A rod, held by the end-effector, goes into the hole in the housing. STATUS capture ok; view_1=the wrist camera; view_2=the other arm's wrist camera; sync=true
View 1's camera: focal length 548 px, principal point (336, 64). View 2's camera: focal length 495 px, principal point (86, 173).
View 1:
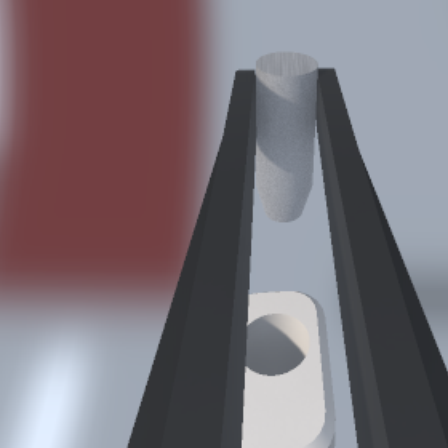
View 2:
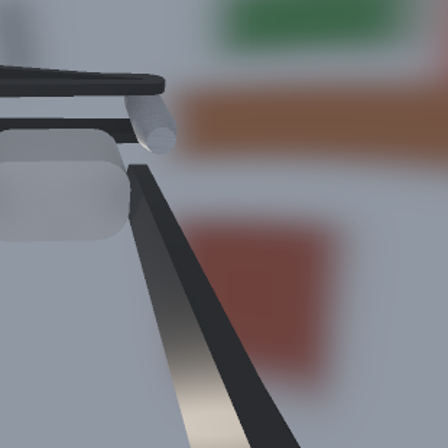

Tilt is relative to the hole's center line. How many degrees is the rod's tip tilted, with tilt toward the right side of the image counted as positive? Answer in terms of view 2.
-2°

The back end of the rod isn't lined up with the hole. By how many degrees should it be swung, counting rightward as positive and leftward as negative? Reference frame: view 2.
-2°

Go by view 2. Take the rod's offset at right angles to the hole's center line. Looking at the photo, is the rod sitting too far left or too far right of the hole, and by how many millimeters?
Too far right, 29.4 mm

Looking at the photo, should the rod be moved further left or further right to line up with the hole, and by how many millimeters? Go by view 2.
Further left, 29.4 mm

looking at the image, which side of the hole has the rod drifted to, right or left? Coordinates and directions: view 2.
right

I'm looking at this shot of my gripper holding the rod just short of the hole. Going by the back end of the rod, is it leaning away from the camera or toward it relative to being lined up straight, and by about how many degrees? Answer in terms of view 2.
Toward the camera, 2°

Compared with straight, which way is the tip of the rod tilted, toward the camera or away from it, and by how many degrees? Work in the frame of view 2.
Away from the camera, 2°
